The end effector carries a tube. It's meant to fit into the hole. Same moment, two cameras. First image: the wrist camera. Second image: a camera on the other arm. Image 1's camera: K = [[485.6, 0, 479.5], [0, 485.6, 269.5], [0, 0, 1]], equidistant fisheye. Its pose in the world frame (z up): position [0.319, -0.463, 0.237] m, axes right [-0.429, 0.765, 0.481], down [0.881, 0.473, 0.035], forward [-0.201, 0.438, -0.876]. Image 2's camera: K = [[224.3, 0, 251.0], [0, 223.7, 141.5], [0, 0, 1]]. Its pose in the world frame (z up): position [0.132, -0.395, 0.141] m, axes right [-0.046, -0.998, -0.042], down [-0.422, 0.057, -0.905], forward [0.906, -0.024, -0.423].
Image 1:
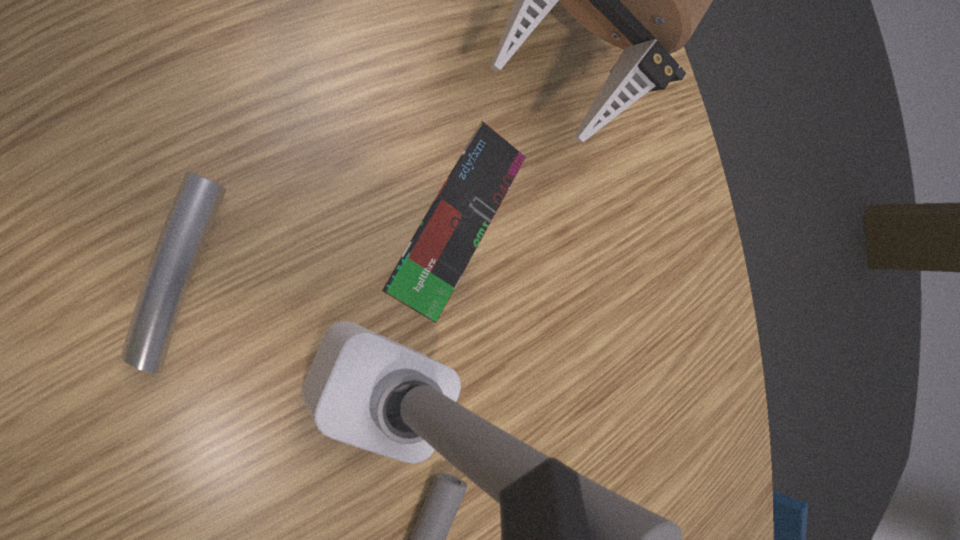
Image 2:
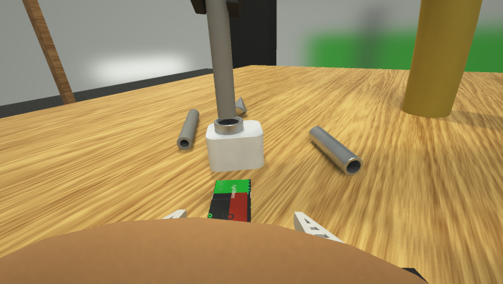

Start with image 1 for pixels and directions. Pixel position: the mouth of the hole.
[412, 410]
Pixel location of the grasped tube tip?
[422, 407]
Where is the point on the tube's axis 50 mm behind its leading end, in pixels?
[487, 455]
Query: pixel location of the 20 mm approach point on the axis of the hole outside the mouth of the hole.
[432, 426]
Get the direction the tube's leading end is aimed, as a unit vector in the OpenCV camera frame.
[-0.48, -0.03, 0.88]
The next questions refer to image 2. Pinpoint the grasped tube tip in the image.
[227, 116]
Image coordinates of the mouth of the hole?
[228, 120]
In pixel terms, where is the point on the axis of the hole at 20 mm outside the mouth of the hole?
[226, 100]
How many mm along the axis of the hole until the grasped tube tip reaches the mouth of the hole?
5.2 mm
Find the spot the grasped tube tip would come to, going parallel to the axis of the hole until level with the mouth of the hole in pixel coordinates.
[227, 121]
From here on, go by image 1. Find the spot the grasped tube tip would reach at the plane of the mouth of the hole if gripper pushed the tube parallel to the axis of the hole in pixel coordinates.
[416, 403]
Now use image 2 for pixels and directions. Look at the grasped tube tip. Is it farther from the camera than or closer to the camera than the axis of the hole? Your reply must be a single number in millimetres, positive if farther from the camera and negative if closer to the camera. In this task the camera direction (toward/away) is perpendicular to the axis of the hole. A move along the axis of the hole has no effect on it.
-2.9
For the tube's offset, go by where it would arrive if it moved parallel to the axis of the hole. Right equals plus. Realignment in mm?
0.9 mm
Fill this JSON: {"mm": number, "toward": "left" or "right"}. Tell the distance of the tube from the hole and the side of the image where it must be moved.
{"mm": 0.9, "toward": "right"}
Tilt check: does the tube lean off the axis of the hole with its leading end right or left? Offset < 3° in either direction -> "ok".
ok
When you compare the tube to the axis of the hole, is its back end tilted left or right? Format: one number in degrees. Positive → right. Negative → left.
0
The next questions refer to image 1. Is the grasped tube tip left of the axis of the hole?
no
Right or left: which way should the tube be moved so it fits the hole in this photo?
left
